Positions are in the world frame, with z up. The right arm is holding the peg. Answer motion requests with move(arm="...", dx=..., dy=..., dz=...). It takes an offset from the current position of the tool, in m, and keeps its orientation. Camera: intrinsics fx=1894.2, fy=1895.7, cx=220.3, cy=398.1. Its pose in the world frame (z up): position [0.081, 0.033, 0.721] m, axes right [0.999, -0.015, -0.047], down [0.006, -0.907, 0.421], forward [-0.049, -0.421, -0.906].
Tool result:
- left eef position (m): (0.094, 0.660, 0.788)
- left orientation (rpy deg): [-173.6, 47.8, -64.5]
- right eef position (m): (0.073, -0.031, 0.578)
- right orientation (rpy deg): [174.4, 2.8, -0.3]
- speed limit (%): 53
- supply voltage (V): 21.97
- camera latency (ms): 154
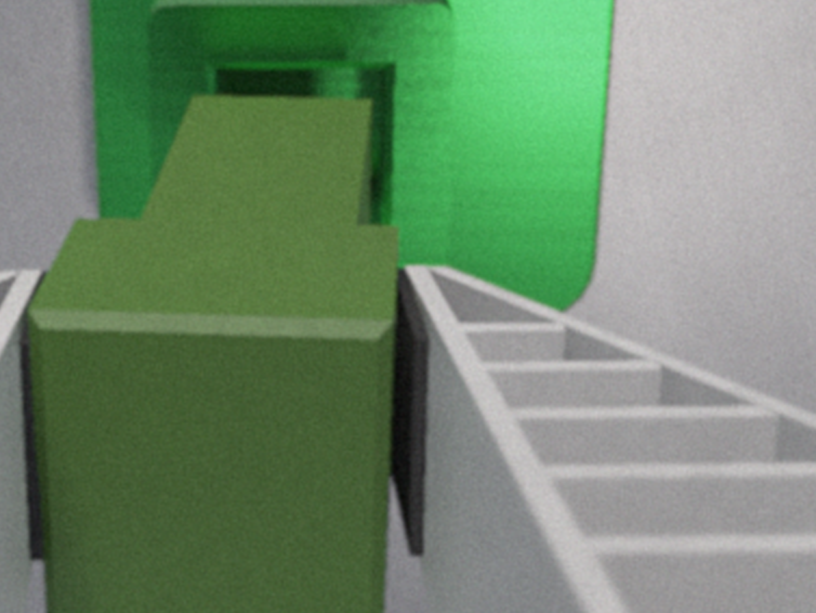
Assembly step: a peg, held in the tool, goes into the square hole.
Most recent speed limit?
53%
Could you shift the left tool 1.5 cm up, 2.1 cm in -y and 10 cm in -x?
move(arm="left", dx=-0.100, dy=-0.021, dz=0.015)
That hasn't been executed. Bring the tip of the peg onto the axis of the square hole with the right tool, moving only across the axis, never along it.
move(arm="right", dx=0.002, dy=0.000, dz=0.000)
